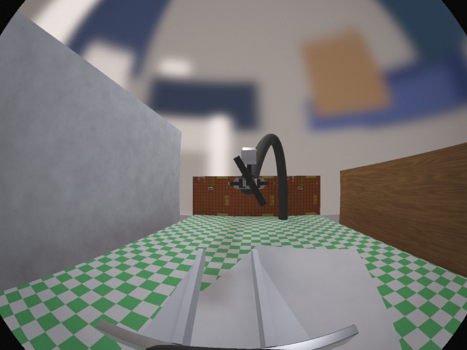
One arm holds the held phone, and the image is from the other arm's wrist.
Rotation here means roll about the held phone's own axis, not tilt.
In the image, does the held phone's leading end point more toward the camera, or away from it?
toward
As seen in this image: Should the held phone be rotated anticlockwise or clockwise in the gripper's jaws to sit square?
clockwise
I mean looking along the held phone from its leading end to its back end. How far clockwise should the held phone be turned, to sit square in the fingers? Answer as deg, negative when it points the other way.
29.8
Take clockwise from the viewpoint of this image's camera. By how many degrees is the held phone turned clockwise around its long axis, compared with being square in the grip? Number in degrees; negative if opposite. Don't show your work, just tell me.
-29.8
